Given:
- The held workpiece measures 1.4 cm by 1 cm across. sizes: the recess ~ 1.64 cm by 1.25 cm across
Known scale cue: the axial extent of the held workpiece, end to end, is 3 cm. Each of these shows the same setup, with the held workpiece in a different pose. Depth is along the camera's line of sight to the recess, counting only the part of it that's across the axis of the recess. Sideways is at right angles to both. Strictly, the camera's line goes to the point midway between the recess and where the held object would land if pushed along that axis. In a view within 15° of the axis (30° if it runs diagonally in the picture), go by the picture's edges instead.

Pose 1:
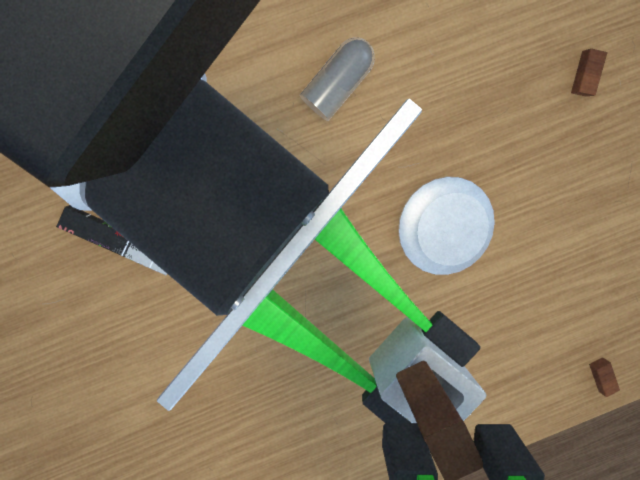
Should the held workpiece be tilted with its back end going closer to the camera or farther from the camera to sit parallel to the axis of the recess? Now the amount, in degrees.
3° closer
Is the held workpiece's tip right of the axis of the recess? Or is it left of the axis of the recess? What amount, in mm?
2.4 mm left
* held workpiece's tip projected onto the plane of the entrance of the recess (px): (416, 380)
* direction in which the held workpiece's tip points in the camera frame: [-0.05, -0.20, 0.98]

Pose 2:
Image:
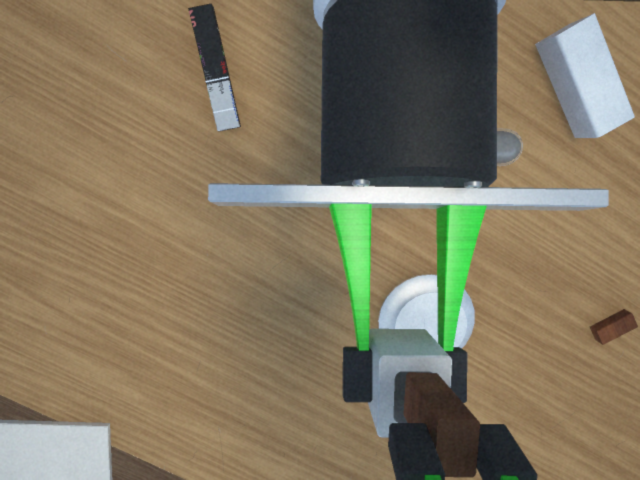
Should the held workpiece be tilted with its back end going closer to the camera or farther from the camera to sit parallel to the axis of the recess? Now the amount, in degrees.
1° farther
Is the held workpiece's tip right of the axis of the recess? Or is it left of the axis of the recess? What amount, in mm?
2.1 mm right
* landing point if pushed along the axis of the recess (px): (420, 393)
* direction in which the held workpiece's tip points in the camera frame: [-0.04, -0.07, 1.00]

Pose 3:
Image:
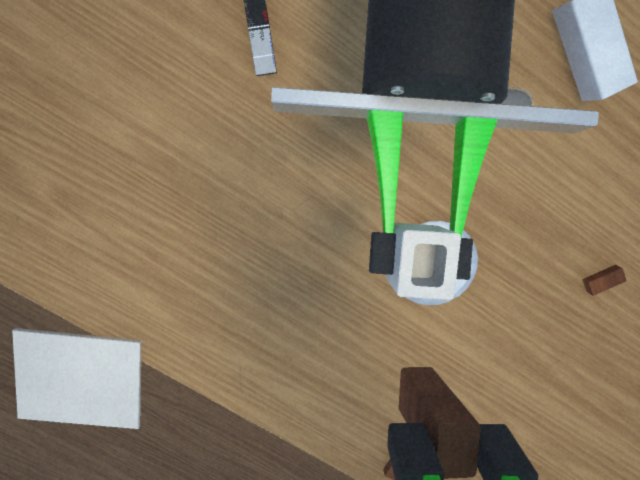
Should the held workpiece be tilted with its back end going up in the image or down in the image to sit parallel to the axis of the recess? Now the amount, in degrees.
1° up
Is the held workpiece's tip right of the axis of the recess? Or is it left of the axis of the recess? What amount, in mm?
13.4 mm left
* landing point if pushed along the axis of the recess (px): (391, 339)
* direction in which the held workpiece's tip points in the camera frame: [-0.11, -0.16, 0.98]

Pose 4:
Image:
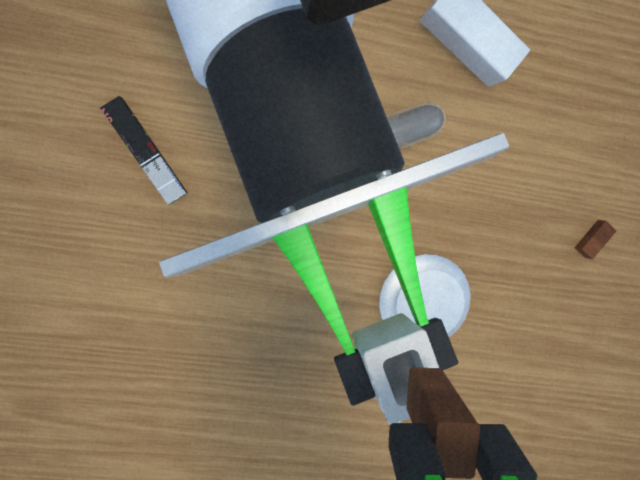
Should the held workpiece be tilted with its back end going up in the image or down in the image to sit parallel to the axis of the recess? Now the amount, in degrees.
6° up
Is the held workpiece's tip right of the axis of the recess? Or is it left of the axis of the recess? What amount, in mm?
2.1 mm right
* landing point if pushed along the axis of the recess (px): (413, 376)
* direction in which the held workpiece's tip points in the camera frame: [-0.01, -0.14, 0.99]

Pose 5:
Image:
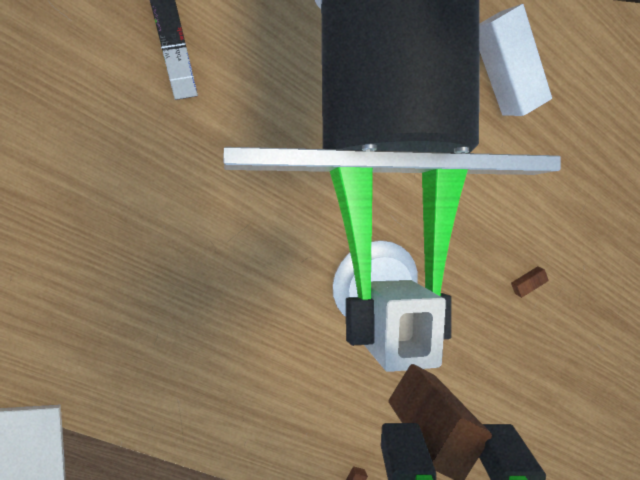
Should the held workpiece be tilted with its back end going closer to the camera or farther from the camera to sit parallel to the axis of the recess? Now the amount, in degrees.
2° farther
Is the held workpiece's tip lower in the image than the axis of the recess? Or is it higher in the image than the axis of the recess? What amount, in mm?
13.2 mm lower
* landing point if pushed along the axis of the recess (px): (384, 358)
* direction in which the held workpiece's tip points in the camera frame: [-0.17, -0.15, 0.97]
